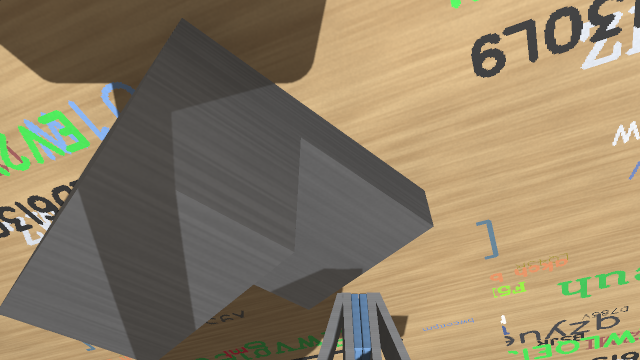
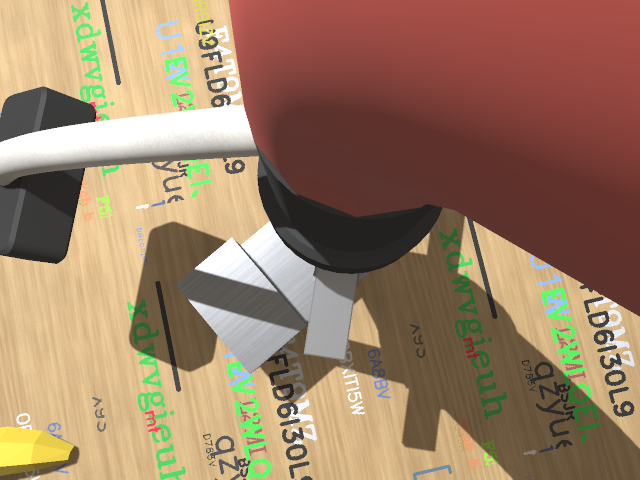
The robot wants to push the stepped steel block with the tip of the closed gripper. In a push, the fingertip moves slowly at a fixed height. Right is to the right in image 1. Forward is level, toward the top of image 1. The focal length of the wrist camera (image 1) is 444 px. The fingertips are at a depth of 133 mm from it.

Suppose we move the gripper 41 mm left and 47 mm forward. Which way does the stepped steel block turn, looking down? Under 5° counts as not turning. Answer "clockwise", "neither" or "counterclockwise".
counterclockwise

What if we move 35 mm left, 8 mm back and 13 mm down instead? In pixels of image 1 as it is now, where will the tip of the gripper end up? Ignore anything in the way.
(248, 284)

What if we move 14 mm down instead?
(353, 269)

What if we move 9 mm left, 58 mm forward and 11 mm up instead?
(329, 190)
